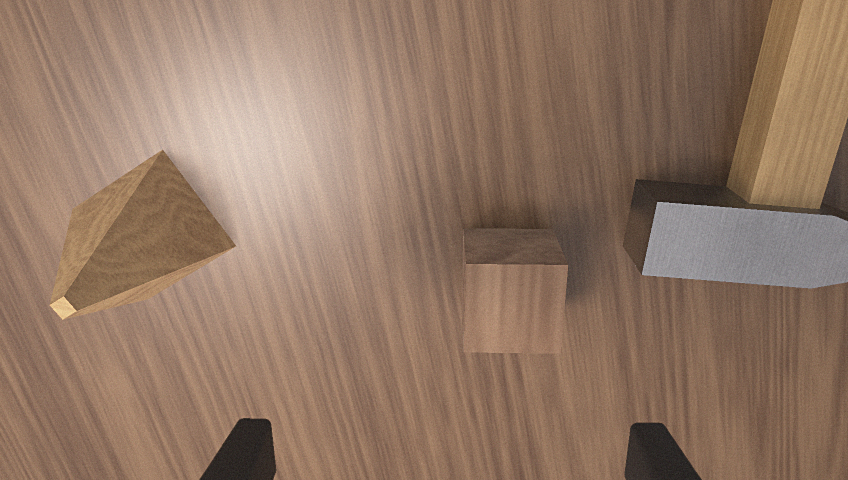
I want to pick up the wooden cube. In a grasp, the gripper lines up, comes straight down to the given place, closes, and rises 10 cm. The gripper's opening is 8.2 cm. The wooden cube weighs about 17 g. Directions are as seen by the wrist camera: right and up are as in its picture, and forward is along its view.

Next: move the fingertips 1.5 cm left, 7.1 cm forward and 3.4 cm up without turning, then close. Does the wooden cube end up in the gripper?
No
